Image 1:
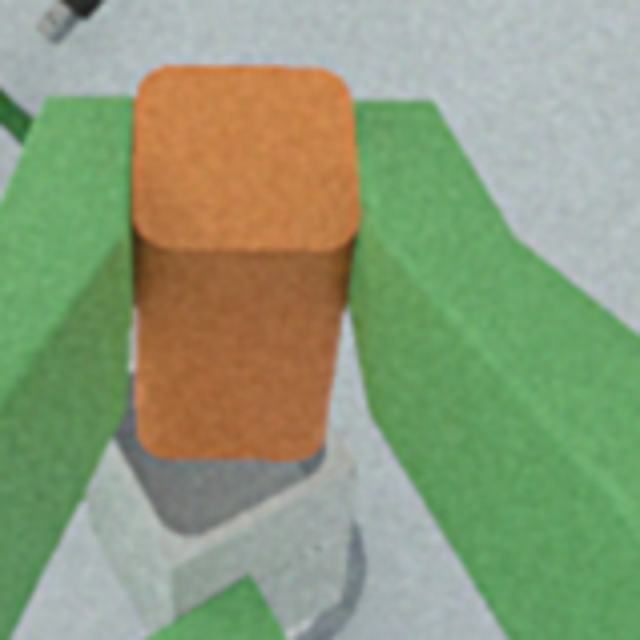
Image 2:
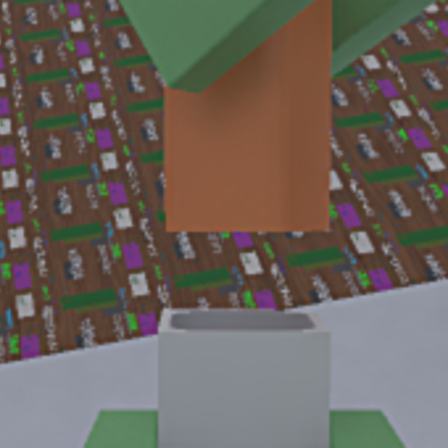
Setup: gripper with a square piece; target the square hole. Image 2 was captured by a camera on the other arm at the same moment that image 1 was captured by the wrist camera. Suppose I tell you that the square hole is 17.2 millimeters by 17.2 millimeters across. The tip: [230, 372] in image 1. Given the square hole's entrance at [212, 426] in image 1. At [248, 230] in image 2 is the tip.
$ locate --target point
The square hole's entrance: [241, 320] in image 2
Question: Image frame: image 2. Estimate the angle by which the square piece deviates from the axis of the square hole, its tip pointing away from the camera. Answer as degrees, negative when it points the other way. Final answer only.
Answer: -2
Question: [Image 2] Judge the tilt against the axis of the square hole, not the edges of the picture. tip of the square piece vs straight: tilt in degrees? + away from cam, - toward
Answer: -2°
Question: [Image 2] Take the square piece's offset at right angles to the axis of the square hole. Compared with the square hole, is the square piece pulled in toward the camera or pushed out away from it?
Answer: Pushed out
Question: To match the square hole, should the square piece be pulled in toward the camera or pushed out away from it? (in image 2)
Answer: Pulled in
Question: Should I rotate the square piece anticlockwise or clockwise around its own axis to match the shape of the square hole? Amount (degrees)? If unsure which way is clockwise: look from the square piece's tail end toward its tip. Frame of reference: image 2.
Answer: Anticlockwise, 29 deg
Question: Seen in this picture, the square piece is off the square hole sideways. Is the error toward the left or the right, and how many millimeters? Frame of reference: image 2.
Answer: Toward the right, 1 mm
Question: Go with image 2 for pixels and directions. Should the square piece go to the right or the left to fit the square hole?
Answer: It should go to the left.
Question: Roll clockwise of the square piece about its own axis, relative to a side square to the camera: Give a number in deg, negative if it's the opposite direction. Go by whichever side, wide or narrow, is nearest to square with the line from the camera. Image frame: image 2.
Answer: 27
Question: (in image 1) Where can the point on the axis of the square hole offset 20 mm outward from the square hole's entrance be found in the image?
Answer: [210, 320]
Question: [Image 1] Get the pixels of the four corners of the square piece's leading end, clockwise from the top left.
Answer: [139, 289], [319, 291], [328, 461], [135, 459]
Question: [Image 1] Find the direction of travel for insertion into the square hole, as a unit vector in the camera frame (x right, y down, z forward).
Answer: [0.02, 0.64, 0.77]
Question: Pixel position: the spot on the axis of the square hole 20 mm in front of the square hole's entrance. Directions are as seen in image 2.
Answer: [242, 153]
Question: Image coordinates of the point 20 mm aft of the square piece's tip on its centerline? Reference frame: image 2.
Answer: [248, 62]
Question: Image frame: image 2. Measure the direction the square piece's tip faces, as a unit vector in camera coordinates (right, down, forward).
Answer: [0.00, 0.99, 0.12]
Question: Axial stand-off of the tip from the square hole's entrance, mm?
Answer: 11 mm
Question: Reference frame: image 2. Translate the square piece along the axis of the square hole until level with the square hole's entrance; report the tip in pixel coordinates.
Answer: [247, 318]
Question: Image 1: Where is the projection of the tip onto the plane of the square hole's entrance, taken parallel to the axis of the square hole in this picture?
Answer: [230, 427]
